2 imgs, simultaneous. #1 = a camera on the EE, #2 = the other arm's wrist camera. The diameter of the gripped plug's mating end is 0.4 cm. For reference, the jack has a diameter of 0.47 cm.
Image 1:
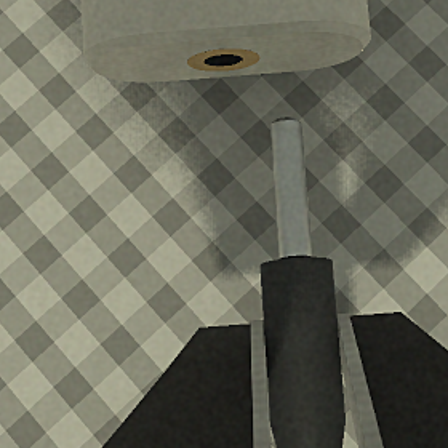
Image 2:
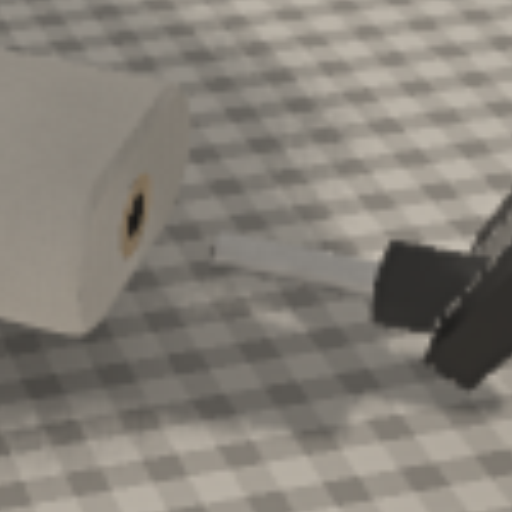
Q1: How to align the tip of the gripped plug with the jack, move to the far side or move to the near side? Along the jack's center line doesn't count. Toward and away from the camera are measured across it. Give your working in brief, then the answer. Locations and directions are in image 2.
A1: Image 2: leading end at (213, 249), jack at (135, 215)
Image 1: leading end at (285, 120), jack at (223, 60)
Let g be the gap along the axis, d the offset away from image 2's camera, and s the offset downward in image 2
s ≈ 1.7 mm
In image 2 it looks 8.8 mm out along the axis: 0.96 g + 0.27 d = 8.8
In image 1 it looks 7.3 mm across the axis (right is positive): 0.84 d - 0.53 s = 7.3
Solving: g = 6.4 mm, d = 9.8 mm
Answer: Near side
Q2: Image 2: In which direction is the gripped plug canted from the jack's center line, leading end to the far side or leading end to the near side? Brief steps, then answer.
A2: If it were straight, the gripped plug would be seen about 77° from end-on
It's seen about 75° from end-on
Its tail end leans 77 - 75 = 2° to the near side, so its leading end points to the far side
Answer: Far side
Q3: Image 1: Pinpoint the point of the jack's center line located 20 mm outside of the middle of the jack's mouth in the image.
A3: (234, 224)
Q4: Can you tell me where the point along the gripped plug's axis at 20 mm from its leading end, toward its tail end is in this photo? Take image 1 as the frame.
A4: (297, 279)
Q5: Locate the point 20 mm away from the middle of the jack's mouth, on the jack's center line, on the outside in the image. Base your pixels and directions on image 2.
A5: (329, 257)
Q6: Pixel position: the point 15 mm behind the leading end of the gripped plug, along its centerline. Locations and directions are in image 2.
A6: (354, 276)
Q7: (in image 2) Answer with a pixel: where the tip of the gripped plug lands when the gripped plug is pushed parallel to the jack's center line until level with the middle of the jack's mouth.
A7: (156, 236)
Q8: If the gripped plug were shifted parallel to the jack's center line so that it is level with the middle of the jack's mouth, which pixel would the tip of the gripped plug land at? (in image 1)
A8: (281, 71)
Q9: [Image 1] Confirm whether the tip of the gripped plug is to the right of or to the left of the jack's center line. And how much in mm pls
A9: 7.1 mm right
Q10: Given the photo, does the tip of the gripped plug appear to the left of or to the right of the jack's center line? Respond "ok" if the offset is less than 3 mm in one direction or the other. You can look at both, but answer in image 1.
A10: Right
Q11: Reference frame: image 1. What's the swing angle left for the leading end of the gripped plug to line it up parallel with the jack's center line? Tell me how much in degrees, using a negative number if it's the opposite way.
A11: 1
